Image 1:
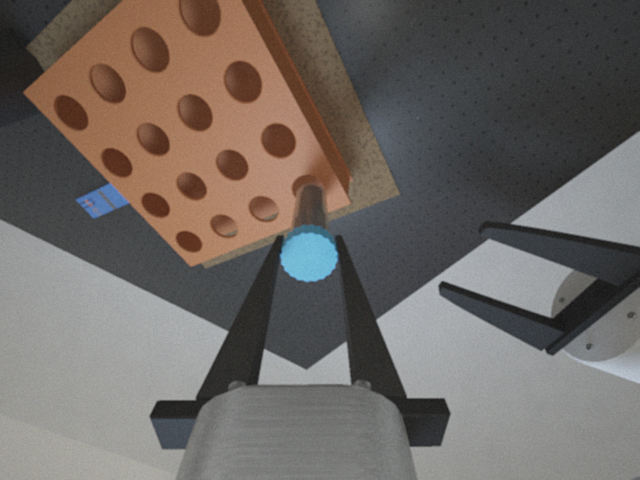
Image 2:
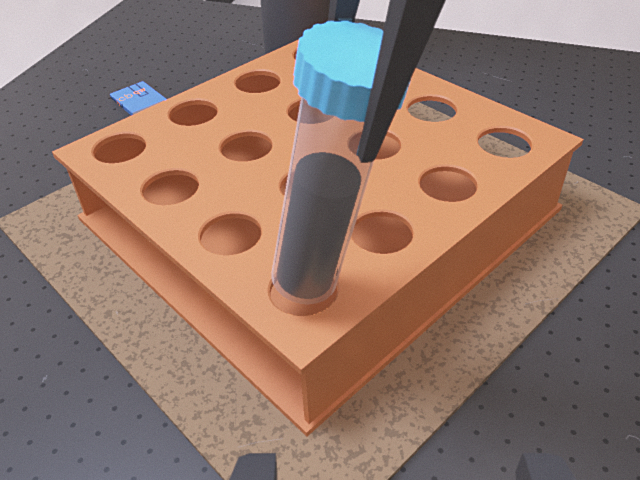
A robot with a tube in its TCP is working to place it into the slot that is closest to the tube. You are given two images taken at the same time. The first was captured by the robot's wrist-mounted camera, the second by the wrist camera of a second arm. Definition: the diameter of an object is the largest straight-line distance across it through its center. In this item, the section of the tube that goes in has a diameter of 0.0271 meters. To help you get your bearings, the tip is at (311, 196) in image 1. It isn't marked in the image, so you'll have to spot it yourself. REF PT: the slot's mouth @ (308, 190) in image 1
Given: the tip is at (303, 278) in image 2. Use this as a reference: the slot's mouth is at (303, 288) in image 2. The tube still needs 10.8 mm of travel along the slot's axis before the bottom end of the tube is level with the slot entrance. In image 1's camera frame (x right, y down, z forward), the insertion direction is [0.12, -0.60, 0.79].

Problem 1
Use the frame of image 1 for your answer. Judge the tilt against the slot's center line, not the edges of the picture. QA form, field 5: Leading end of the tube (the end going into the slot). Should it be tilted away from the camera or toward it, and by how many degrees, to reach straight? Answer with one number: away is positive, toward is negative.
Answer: -11°

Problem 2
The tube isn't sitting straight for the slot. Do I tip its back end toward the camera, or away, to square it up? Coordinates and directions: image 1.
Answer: Away

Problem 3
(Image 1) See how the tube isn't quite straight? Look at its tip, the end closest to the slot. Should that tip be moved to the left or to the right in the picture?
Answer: Right

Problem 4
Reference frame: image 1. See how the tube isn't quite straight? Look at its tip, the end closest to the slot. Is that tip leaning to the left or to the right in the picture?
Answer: Left
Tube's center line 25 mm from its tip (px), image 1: (311, 207)
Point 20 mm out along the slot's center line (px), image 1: (304, 201)
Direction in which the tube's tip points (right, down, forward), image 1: [-0.01, -0.46, 0.89]
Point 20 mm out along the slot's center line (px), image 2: (301, 254)
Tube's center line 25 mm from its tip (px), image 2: (313, 238)
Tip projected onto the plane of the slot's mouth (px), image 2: (305, 296)
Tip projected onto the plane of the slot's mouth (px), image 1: (313, 190)
